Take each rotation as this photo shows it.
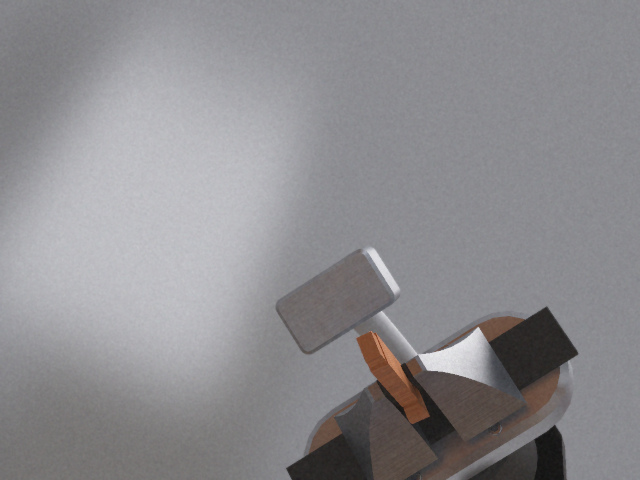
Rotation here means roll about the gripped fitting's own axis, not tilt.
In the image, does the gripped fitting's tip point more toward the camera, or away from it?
Toward

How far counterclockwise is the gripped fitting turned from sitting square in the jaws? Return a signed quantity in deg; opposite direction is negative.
-7.1
